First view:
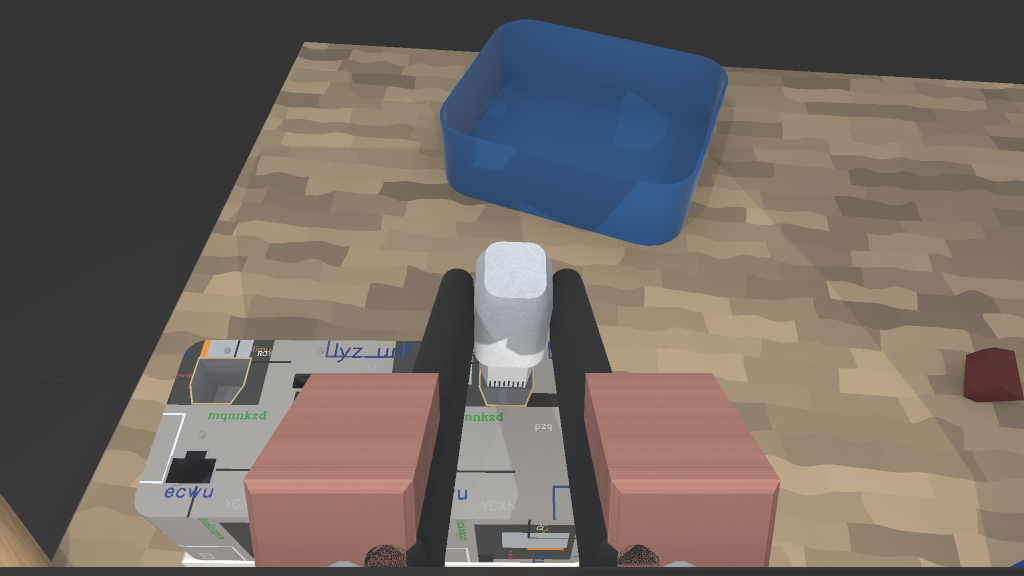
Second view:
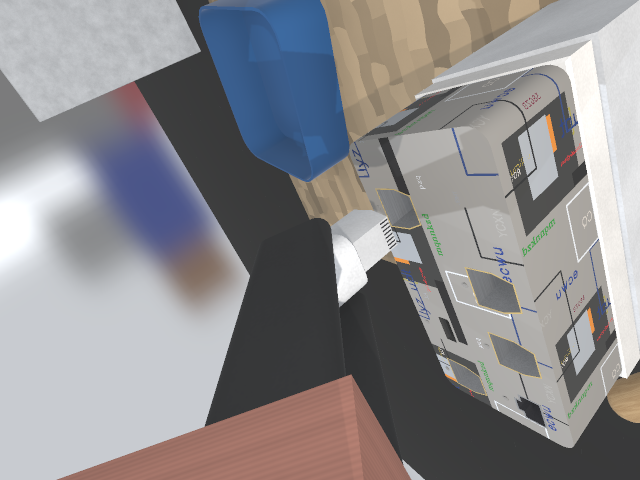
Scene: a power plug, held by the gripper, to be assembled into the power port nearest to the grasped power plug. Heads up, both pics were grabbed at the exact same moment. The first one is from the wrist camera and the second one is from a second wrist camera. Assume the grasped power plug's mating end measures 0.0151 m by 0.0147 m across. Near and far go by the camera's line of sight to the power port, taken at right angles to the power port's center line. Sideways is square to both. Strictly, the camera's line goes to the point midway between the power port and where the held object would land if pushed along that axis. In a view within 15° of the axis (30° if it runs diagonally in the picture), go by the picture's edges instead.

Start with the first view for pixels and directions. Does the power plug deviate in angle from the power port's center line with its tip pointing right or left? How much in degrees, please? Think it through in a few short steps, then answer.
Tip at (506, 363)
30 mm back along its center line: (511, 309)
If it were straight, that would be at (505, 301)
The difference has a component of 6.0 px right
At about 3.99 px/mm, that's 6.0 / 3.99 = 1.5 mm
Its rear end leans asin(1.5 / 30) = 3° that way, so its tip points left
So: left, 3°

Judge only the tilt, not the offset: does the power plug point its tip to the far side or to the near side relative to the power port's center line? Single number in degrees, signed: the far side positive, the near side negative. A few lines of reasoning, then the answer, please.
Tip at (506, 363)
30 mm back along its center line: (511, 309)
If it were straight, that would be at (505, 301)
The difference has a component of 8.1 px to the near side
At about 3.22 px/mm, that's 8.1 / 3.22 = 2.5 mm
Its rear end leans asin(2.5 / 30) = 5° that way, so its tip points to the far side
So: 5

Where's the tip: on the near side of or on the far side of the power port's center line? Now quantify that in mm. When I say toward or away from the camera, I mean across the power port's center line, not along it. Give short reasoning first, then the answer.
The first view: tip at (506, 363), power port at (506, 382)
The second view: tip at (376, 229), power port at (398, 209)
Let g be the gap along the axis, d the offset away from the first view's camera, and s the offset to the right in the first view
s ≈ 0.0 mm
In the first view it looks 5.2 mm out along the axis: 0.5 g + 0.87 d = 5.2
In the second view it looks 9.8 mm out along the axis: 0.83 g + 0.49 d - 0.26 s = 9.8
Solving: g = 12.5 mm, d = -1.2 mm
So: near side, 1.2 mm
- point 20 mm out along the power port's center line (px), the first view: (506, 346)
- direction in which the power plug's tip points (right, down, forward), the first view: [-0.05, 0.54, 0.84]
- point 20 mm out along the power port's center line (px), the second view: (358, 241)
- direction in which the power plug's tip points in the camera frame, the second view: [0.72, -0.52, 0.46]
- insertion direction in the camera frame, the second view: [0.74, -0.56, 0.37]
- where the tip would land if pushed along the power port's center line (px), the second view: (401, 209)
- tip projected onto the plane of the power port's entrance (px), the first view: (506, 385)

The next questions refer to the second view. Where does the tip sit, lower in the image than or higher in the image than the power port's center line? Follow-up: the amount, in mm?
lower, 0.5 mm
